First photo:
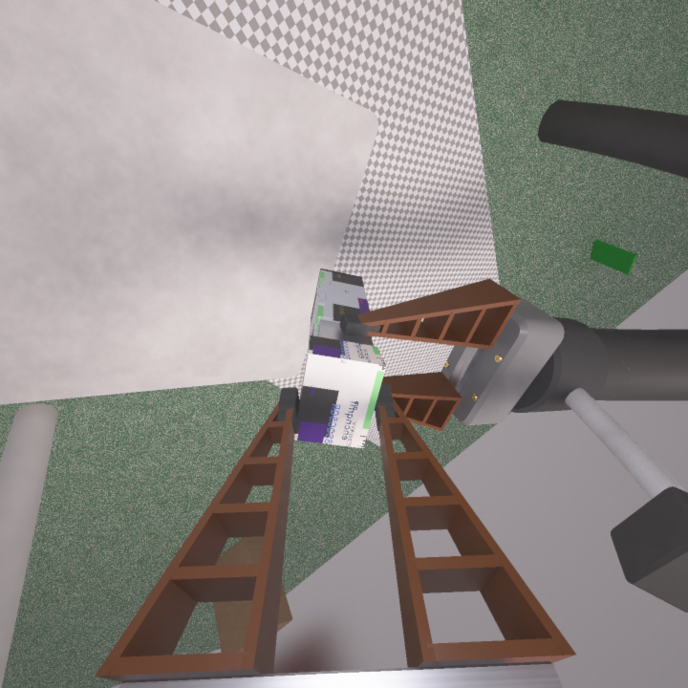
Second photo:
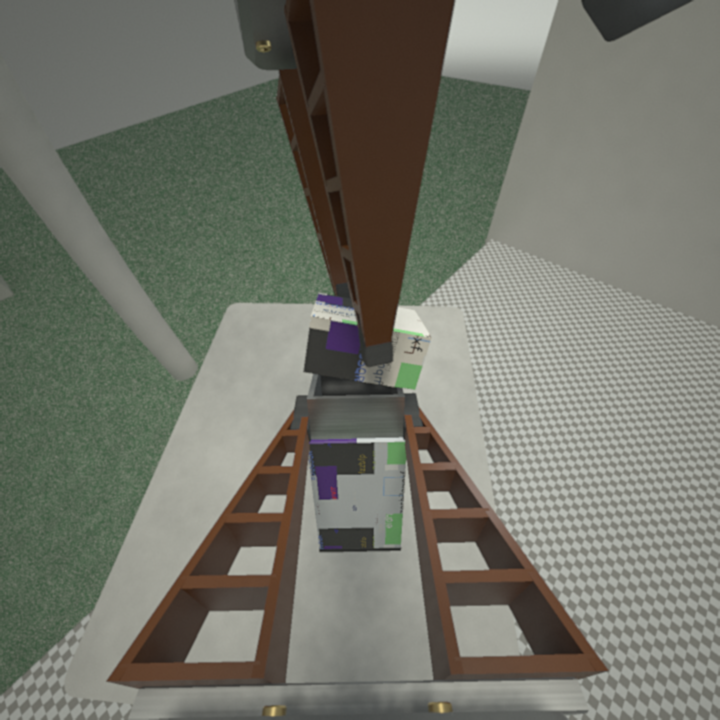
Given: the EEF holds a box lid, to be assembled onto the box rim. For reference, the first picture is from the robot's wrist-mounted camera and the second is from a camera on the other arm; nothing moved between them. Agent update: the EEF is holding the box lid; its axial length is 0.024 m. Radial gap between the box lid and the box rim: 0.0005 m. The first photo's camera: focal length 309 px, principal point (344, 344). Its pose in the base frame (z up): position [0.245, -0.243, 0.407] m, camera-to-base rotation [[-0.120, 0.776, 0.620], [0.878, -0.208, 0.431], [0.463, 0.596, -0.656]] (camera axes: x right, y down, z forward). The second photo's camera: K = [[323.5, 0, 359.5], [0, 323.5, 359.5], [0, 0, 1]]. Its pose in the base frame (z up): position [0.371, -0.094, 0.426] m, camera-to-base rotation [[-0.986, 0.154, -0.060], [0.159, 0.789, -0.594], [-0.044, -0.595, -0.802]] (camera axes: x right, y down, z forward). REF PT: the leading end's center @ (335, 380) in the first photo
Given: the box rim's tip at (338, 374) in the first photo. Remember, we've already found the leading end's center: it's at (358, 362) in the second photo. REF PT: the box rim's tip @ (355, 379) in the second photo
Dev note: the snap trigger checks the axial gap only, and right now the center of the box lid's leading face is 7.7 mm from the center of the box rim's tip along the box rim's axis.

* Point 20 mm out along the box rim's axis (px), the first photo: (339, 399)
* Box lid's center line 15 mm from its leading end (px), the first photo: (337, 394)
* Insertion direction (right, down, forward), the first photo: [-0.04, -0.55, 0.83]
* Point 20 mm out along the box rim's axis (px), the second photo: (354, 339)
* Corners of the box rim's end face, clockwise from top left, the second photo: (314, 365), (396, 363), (404, 396), (306, 398)
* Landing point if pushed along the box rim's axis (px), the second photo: (359, 377)
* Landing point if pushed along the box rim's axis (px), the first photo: (335, 371)

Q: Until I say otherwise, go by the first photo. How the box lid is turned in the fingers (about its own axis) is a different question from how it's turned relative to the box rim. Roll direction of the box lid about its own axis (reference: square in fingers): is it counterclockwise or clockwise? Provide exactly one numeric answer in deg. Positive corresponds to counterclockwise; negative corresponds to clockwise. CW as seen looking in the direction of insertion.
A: -13

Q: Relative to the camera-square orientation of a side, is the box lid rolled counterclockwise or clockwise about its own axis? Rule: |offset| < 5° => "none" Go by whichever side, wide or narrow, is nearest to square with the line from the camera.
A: Clockwise

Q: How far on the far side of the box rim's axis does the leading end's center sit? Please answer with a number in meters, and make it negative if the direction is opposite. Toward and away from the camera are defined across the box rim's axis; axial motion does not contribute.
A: -0.002

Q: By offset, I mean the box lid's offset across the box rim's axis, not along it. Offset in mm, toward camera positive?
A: 2 mm

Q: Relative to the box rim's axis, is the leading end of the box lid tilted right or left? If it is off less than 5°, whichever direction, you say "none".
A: none

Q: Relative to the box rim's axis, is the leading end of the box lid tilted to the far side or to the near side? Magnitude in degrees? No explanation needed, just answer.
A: Far side, 12°

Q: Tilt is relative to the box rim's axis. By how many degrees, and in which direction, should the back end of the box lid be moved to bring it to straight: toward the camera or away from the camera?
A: 12°, away from the camera

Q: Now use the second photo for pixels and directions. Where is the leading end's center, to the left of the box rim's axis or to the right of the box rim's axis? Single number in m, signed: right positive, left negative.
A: 0.002

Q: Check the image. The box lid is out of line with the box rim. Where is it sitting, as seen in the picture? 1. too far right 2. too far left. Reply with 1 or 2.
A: 1
